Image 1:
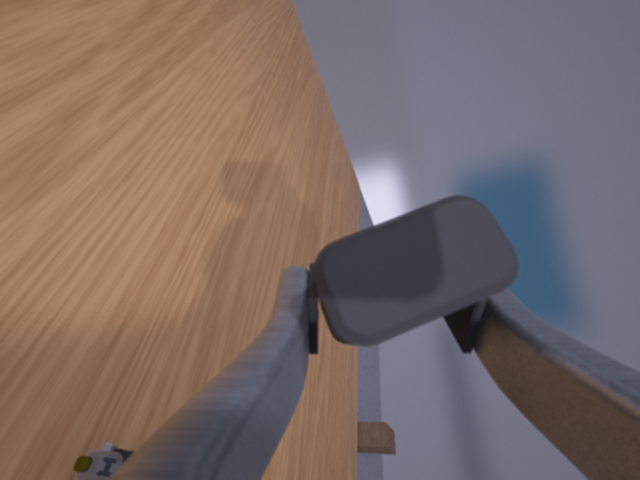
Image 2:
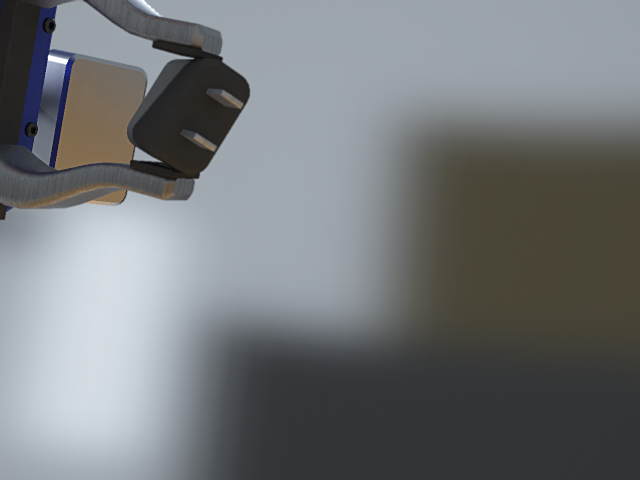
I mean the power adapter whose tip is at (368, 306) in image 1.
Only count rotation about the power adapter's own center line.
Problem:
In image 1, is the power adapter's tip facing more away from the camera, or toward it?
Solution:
Away
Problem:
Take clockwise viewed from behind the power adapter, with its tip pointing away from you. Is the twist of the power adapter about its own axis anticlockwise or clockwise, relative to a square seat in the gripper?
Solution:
Anticlockwise
